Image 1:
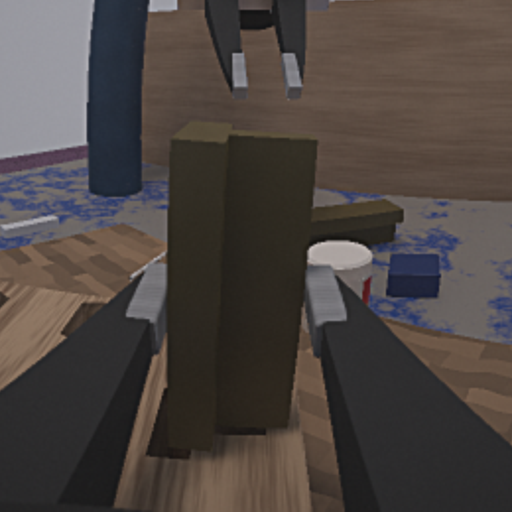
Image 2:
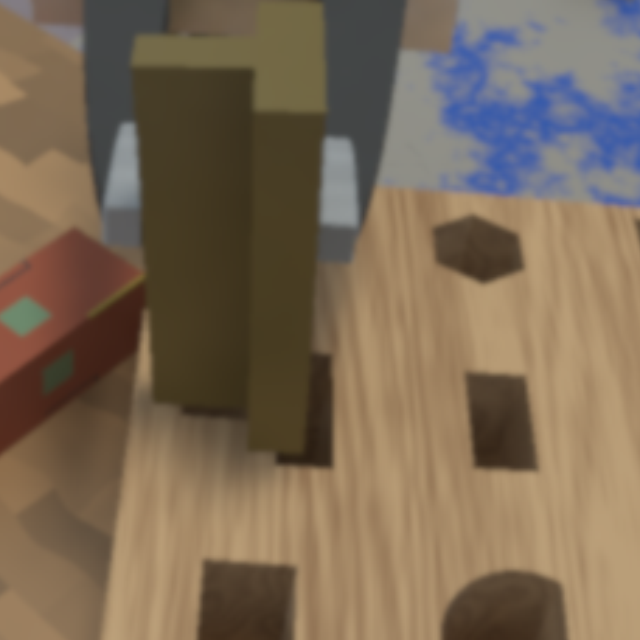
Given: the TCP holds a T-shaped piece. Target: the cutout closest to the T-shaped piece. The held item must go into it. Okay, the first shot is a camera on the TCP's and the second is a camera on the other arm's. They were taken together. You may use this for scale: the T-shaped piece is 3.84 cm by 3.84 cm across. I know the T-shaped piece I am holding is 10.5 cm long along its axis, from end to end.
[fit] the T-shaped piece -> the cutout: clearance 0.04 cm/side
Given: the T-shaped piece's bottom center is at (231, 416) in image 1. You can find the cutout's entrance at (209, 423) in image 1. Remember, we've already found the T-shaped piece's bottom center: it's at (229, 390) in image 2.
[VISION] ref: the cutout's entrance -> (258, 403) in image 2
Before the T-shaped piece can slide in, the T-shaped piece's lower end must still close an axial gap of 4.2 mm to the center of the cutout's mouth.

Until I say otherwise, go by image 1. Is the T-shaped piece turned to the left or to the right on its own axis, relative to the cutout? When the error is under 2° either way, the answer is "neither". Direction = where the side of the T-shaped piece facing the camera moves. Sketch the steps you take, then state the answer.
Across its bottom, its midline runs from (176, 411) to (286, 418)
Matched to the cutout, that would run from (176, 411) to (286, 418)
So it's rolled about 0°
Answer: neither
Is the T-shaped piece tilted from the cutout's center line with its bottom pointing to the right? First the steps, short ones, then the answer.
Bottom at (231, 416)
50 mm back along its center line: (238, 302)
If it were straight, that would be at (228, 303)
The difference has a component of 10.1 px to the right
At about 3.25 px/mm, that's 10.1 / 3.25 = 3.1 mm
Its tail end leans asin(3.1 / 50) = 4° that way, so its bottom points to the left
Answer: no
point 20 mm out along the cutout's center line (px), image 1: (207, 384)
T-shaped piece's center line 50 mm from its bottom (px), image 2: (229, 249)
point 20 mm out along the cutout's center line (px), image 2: (264, 351)
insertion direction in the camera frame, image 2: [0.00, 0.74, 0.67]
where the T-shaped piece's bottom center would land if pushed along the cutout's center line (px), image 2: (228, 401)
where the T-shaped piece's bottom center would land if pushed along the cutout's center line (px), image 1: (232, 424)
